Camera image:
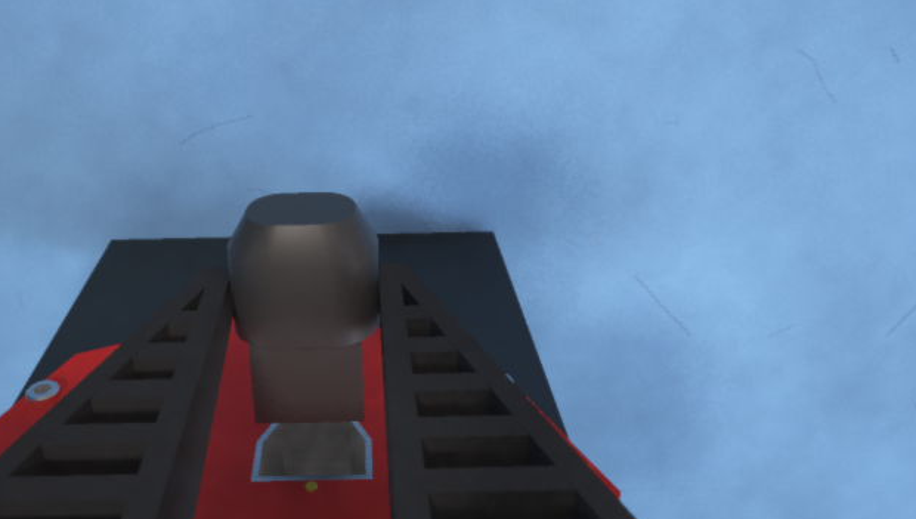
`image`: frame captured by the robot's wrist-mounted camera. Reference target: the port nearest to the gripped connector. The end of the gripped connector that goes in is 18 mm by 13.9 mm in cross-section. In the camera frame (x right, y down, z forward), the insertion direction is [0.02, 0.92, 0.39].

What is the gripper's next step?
It's lined up and straight, so push it straight in.
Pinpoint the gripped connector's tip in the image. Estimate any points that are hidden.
[311, 397]
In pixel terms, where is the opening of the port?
[313, 446]
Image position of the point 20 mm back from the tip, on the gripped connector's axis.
[305, 297]
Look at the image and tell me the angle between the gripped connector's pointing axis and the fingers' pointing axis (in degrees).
92
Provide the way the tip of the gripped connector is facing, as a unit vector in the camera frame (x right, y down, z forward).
[0.03, 0.92, 0.39]
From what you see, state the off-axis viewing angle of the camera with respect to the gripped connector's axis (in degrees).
53
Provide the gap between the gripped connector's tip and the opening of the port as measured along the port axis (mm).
10.7
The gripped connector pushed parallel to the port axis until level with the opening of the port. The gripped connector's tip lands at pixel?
[314, 446]
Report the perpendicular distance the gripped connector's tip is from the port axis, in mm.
0.1
